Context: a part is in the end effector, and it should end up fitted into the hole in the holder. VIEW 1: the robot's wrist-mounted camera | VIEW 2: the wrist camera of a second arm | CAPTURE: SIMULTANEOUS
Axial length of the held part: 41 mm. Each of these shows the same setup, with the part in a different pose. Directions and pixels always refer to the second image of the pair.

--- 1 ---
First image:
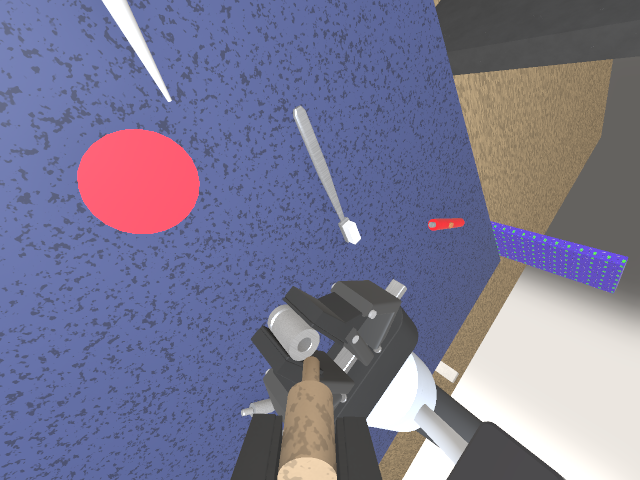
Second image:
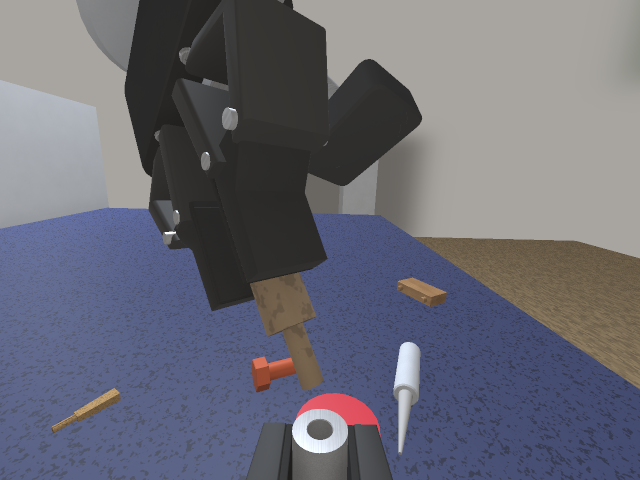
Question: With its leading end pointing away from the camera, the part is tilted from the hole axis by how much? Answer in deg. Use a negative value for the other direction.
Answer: -24

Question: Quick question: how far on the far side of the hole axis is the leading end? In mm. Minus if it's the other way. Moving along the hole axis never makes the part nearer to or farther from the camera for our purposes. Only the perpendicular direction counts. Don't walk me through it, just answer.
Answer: 2.6

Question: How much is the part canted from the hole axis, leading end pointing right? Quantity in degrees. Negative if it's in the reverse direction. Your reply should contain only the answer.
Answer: 22

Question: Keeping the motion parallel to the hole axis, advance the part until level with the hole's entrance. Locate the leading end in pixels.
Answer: (313, 421)

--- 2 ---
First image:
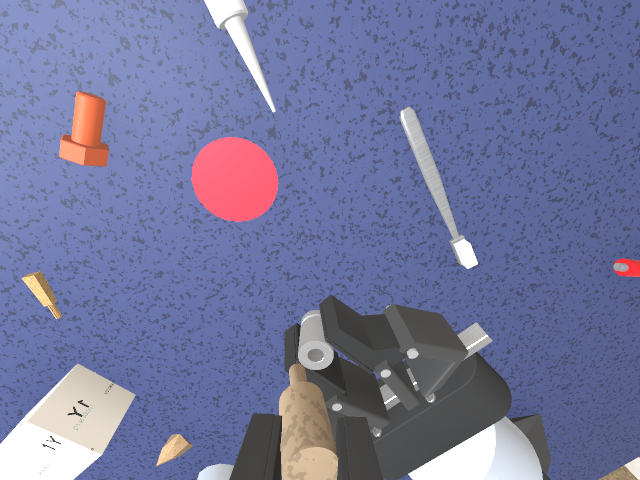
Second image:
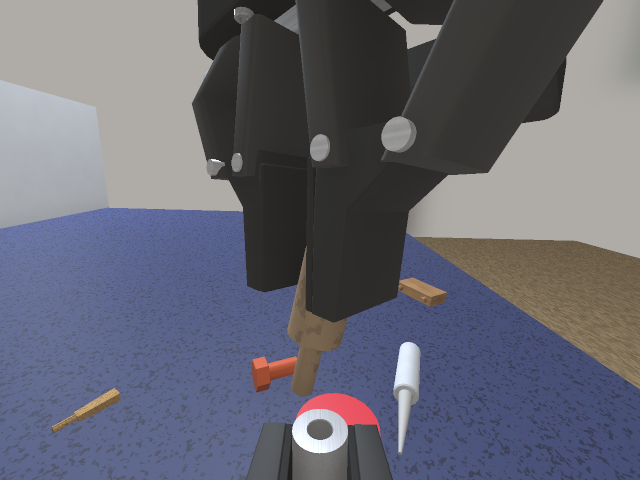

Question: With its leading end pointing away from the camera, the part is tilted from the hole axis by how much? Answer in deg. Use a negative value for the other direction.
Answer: 2

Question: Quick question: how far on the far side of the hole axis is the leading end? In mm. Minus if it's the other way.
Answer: 5.1

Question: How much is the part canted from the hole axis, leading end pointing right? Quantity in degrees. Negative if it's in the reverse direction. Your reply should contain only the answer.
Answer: -12

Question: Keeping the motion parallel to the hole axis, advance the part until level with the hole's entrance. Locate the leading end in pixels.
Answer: (301, 414)

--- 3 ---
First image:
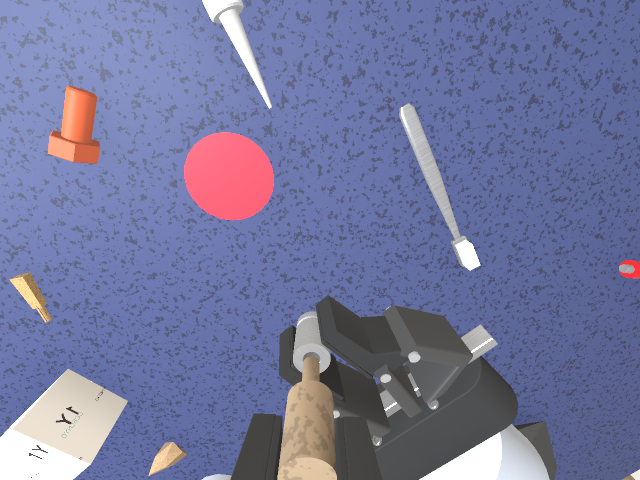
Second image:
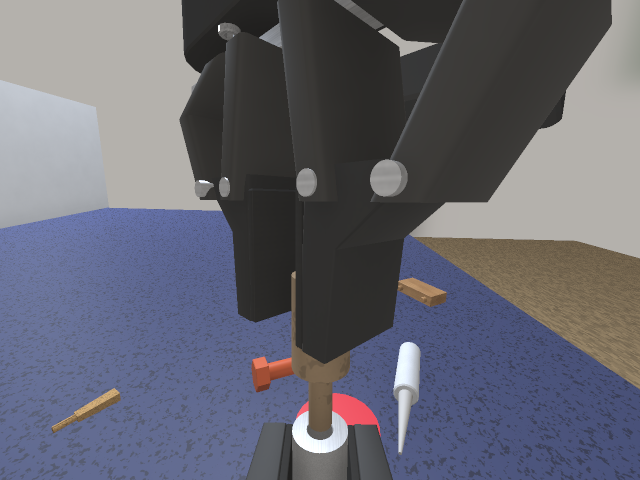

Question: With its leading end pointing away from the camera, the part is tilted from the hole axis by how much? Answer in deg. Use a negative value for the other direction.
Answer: 0

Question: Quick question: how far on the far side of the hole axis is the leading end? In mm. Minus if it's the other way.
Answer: 0.0

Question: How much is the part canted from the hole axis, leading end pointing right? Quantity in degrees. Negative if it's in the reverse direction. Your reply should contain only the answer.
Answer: 0

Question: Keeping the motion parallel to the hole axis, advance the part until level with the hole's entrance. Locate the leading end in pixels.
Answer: (320, 428)

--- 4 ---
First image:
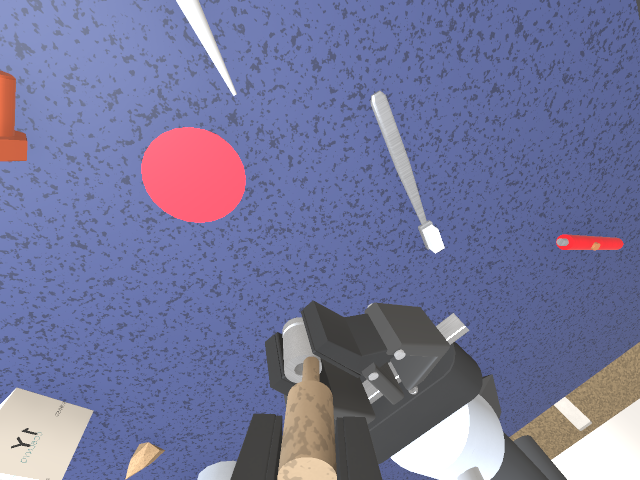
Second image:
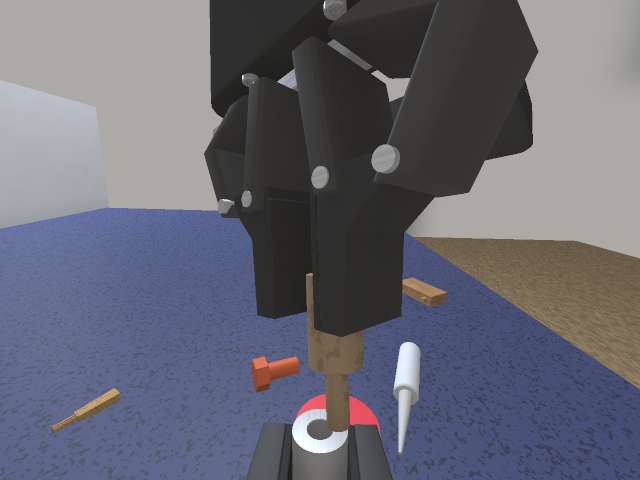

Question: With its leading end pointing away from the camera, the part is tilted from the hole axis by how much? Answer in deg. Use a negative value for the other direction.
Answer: -10

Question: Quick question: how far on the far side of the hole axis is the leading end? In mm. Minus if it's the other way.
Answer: 0.8

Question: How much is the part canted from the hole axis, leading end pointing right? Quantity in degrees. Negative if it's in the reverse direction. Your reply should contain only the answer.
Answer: 3

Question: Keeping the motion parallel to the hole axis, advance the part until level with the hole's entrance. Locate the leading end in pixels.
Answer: (338, 427)

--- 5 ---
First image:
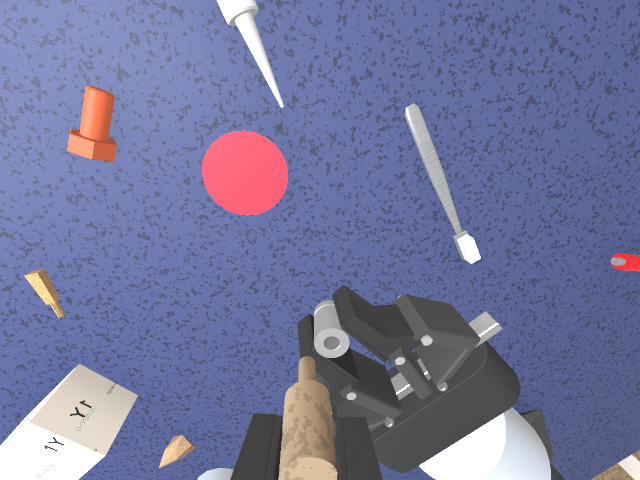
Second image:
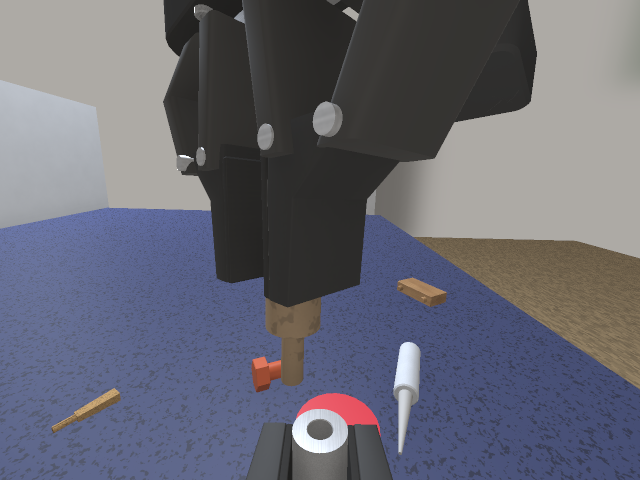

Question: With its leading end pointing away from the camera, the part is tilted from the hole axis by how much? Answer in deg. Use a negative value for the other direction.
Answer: 1

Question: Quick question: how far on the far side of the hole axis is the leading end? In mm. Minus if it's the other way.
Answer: 6.7

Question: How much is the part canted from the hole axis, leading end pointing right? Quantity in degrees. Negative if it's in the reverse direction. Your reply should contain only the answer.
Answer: -1

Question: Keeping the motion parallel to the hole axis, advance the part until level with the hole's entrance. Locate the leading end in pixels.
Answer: (292, 411)

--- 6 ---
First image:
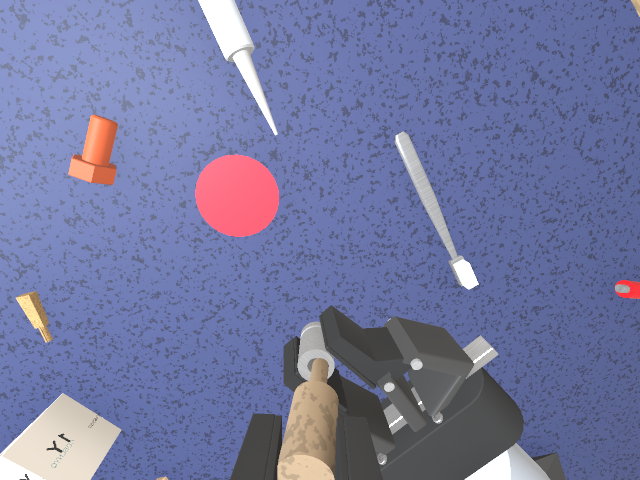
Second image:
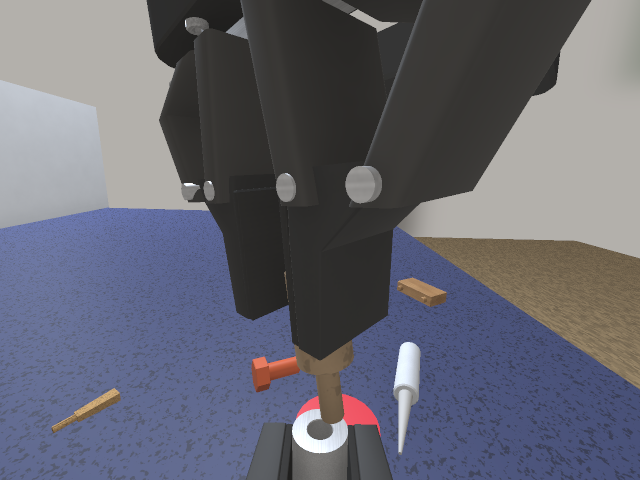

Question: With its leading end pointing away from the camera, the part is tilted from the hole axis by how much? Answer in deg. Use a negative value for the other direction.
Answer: -1

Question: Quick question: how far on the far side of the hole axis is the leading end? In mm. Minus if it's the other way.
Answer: 1.0

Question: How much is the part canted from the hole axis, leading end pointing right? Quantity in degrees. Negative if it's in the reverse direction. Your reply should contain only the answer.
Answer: 8

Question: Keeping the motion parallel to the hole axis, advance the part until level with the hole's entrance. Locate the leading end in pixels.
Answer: (332, 426)
